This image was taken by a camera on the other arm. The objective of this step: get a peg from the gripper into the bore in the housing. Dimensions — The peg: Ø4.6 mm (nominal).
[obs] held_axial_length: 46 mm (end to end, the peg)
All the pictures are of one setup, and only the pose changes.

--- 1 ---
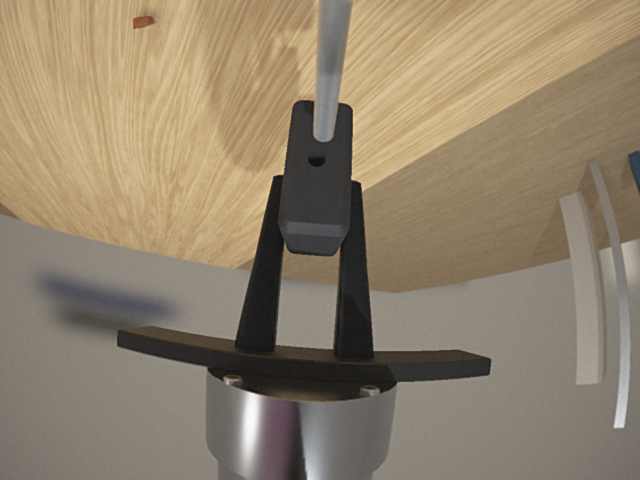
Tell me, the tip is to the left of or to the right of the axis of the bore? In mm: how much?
1.2 mm right
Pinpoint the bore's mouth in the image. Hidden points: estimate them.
(316,158)

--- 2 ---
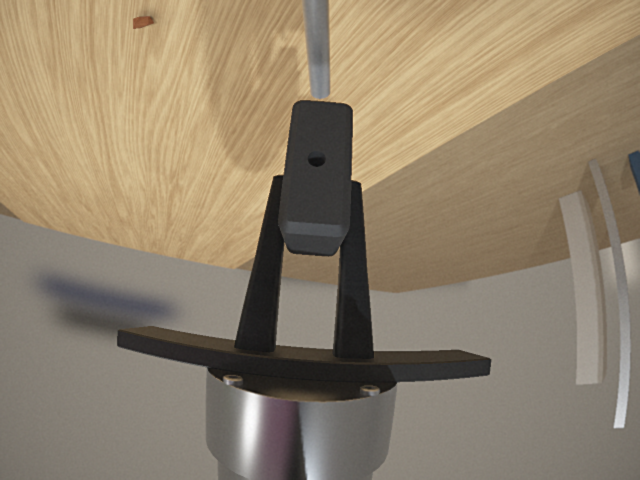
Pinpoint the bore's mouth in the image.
(316,158)

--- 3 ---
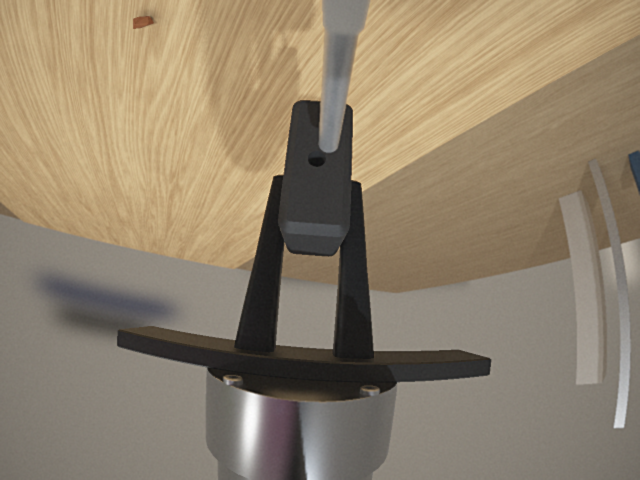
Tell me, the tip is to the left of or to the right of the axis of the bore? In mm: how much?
2.6 mm right
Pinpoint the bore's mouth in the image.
(316,158)

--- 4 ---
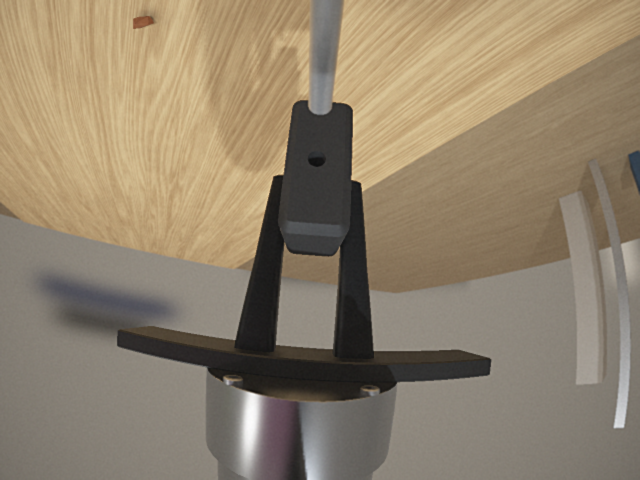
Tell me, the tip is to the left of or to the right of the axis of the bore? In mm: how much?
0.0 mm
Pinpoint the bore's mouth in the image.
(316,158)

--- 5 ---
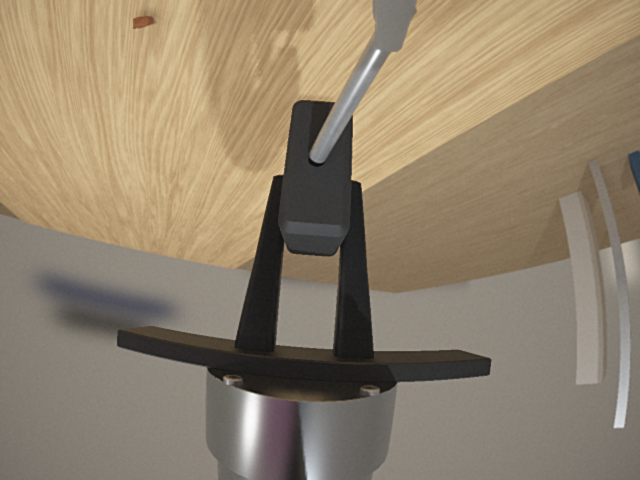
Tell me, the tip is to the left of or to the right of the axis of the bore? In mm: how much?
0.0 mm
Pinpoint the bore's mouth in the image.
(316,158)

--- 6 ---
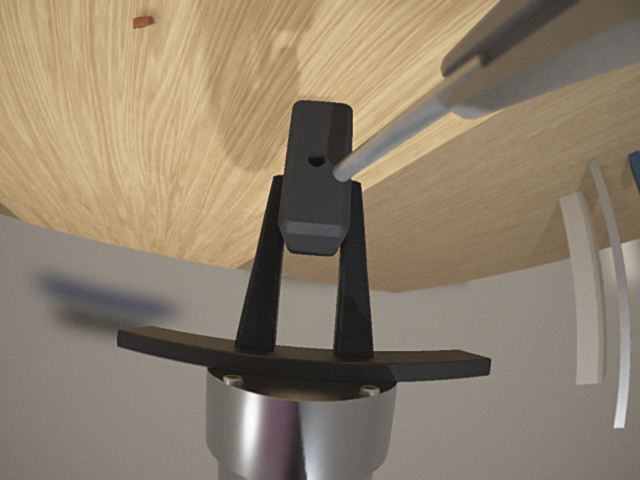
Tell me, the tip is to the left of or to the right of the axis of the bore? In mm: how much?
6.6 mm right
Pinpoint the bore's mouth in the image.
(316,158)

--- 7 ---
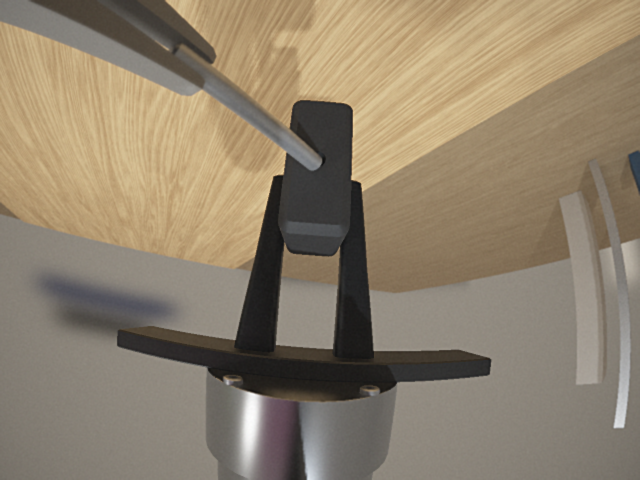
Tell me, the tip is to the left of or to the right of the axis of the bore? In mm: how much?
0.2 mm left
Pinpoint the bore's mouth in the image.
(316,158)

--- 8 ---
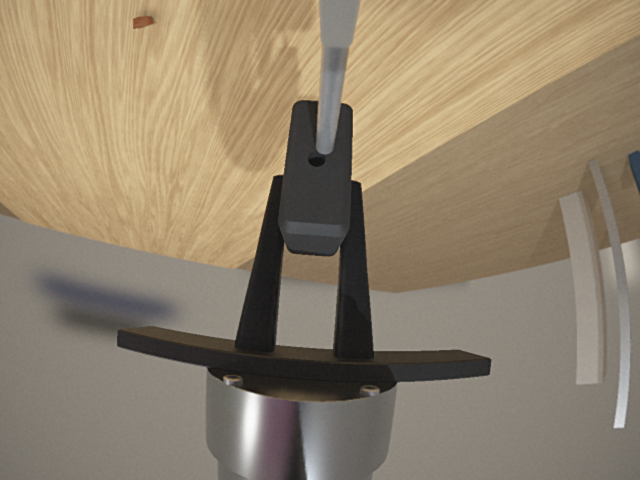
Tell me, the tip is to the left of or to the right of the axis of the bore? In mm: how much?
1.8 mm right
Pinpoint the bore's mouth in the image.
(316,158)
